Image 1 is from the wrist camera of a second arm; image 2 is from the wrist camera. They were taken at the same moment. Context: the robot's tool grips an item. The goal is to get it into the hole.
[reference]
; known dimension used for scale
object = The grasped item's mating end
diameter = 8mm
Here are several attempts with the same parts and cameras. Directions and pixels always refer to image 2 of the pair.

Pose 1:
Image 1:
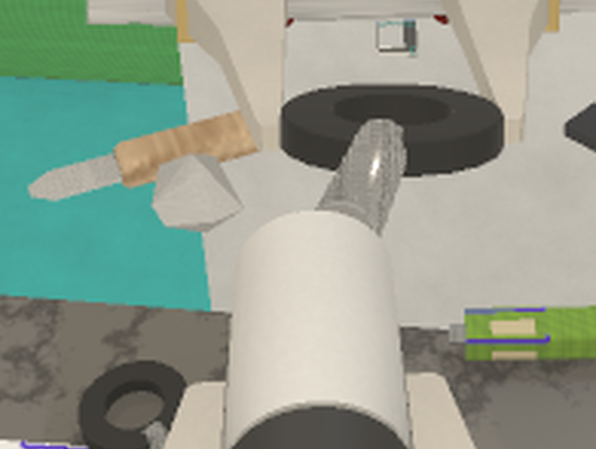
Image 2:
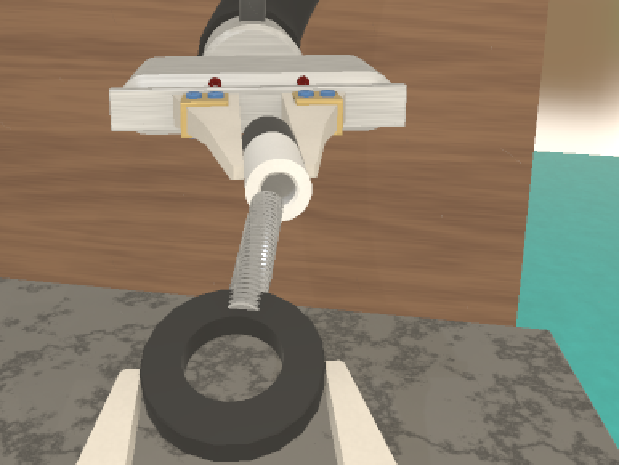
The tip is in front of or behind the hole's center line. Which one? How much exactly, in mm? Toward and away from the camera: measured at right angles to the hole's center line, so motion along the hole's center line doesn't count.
behind, 0.1 mm
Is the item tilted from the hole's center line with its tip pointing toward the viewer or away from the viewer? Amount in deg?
toward, 16 degrees
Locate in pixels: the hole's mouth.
[278, 190]
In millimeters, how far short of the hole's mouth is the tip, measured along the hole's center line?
6.8 mm

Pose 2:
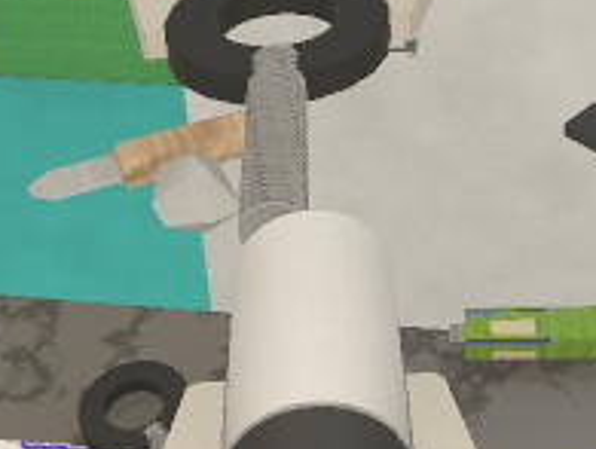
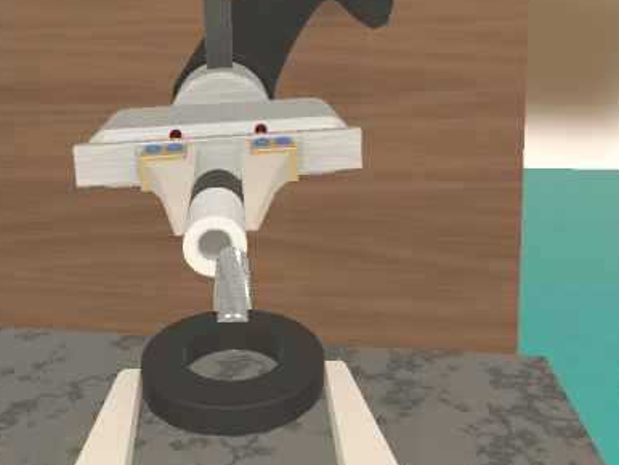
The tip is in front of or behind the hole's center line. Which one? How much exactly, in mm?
behind, 0.5 mm
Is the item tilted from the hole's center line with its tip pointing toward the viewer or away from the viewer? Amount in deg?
0 degrees
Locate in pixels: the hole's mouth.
[214, 246]
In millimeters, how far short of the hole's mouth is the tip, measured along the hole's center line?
8.3 mm

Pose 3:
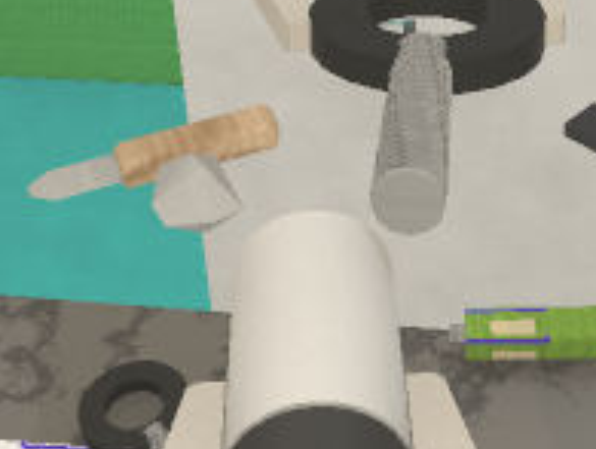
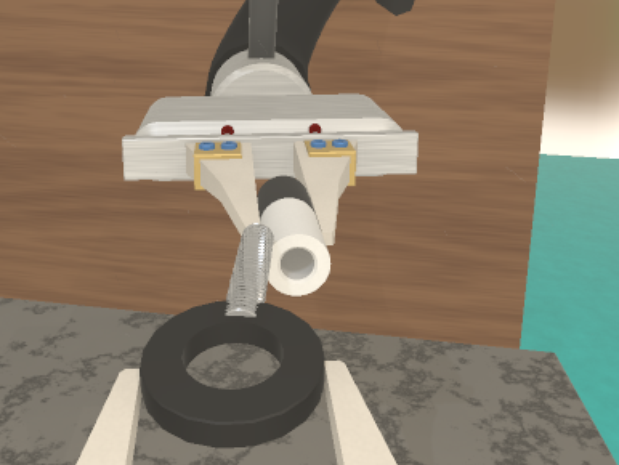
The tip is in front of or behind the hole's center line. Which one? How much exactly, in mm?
in front, 9.6 mm
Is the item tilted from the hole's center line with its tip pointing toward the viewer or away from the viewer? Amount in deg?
toward, 4 degrees
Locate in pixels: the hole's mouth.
[297, 265]
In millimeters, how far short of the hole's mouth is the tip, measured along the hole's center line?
0.8 mm

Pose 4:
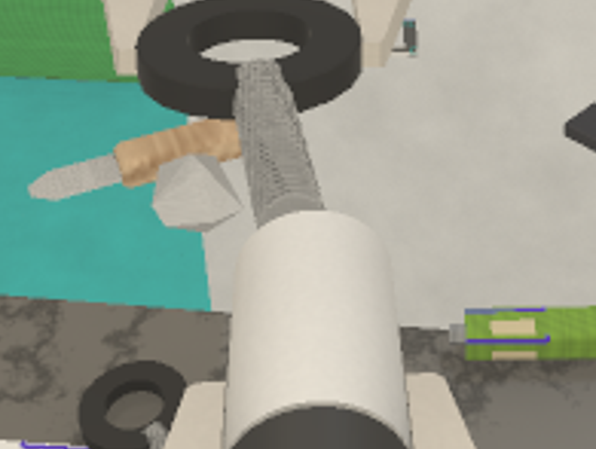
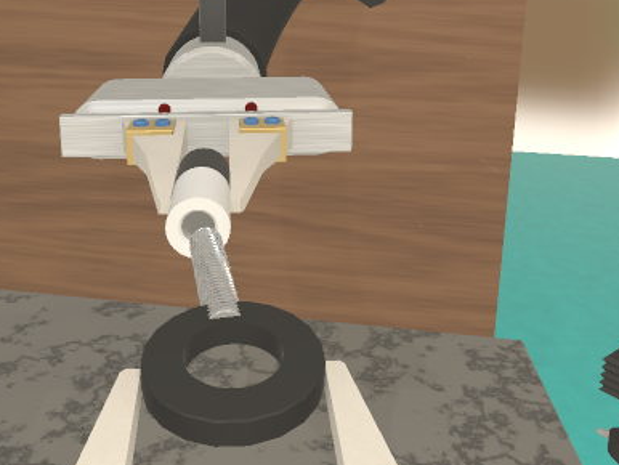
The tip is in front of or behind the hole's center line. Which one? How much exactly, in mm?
in front, 0.3 mm
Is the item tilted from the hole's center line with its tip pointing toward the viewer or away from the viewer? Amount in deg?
toward, 4 degrees
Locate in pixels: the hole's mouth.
[198, 228]
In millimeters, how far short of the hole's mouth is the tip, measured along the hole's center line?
8.1 mm

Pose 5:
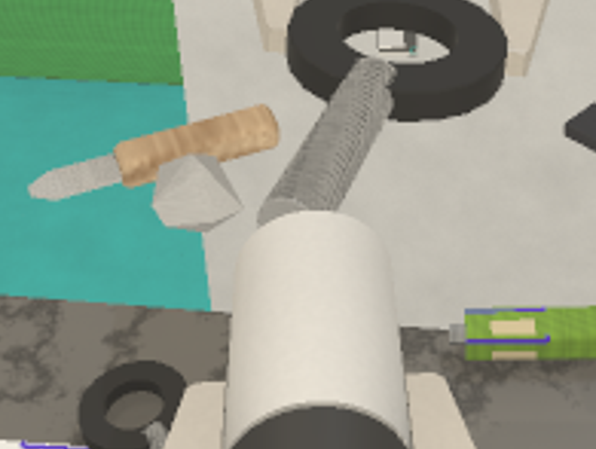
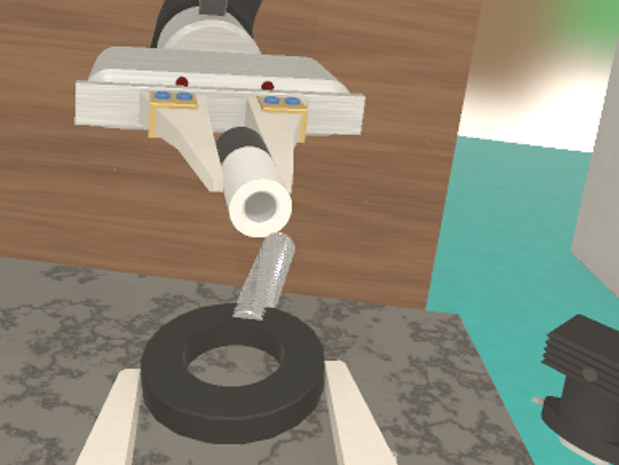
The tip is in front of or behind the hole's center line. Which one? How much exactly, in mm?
behind, 4.8 mm
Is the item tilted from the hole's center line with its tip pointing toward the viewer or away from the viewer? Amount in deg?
away, 7 degrees
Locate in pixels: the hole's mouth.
[260, 208]
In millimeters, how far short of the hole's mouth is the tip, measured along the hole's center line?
12.9 mm
